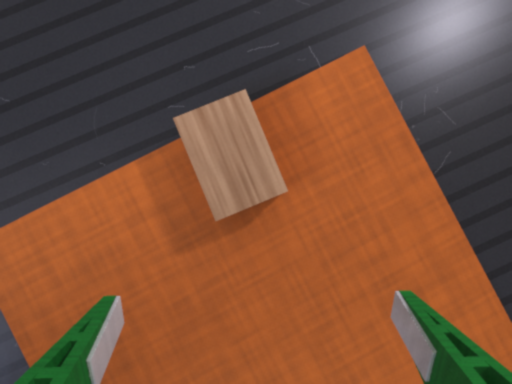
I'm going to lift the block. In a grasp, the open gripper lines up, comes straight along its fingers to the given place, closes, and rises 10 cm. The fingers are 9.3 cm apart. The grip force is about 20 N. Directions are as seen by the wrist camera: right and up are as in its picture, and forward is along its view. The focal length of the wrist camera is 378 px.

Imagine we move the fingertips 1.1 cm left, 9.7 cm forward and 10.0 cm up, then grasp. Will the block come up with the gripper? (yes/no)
no

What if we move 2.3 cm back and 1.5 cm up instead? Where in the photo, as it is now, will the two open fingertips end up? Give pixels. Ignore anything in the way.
(93, 279) and (420, 274)

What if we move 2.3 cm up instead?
(122, 240) and (392, 237)

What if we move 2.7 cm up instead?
(122, 229) and (392, 226)

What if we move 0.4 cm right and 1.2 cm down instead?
(134, 343) and (403, 337)
